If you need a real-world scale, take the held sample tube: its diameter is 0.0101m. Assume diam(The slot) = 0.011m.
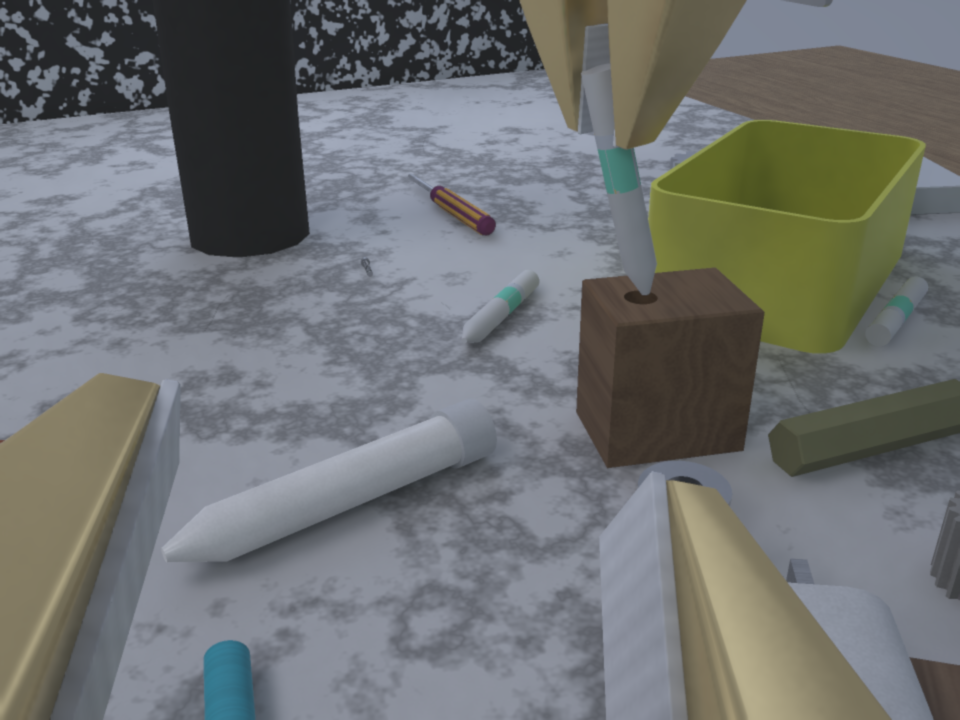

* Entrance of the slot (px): (640, 297)
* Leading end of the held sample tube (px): (645, 293)
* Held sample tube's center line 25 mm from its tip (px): (630, 218)
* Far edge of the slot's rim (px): (641, 290)
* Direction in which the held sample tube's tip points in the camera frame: [0.27, 0.86, 0.43]
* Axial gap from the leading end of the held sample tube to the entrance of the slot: 7.5 mm
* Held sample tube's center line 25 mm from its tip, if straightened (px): (652, 216)
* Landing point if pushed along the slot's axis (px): (644, 315)
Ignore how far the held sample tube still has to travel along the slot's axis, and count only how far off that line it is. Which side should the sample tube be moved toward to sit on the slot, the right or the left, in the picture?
left
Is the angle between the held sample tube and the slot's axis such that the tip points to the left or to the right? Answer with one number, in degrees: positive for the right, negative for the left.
15
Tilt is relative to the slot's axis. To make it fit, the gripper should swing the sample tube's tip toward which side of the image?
Left
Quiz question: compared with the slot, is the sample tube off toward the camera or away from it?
Toward it
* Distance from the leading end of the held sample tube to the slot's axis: 13.5 mm
